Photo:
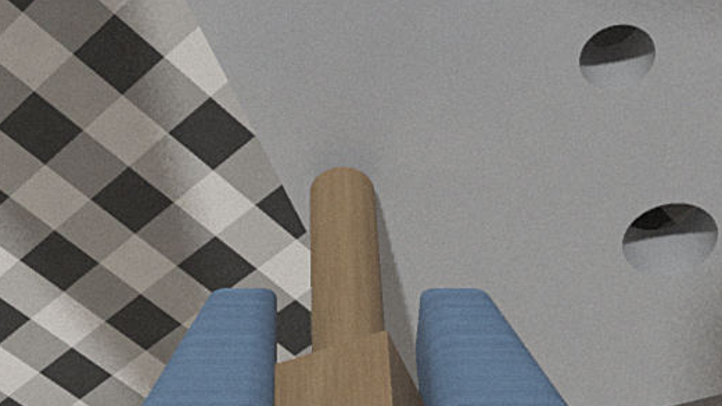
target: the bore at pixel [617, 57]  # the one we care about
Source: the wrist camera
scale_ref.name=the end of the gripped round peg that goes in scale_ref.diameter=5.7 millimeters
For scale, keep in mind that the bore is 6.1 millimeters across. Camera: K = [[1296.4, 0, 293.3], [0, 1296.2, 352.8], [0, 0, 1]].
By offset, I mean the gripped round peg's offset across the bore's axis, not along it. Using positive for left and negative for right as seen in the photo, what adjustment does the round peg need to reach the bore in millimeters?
-24 mm
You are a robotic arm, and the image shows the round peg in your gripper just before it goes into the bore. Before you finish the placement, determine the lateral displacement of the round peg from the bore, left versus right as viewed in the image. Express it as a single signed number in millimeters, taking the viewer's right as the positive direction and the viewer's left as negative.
-24 mm
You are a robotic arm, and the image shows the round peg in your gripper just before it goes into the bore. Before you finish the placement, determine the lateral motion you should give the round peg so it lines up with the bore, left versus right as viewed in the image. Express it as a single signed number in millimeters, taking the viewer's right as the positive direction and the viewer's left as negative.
+24 mm
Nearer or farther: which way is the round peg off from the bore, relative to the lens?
Farther
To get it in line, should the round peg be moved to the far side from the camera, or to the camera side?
To the camera side, 9 mm.
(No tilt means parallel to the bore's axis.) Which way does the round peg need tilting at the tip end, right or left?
Right
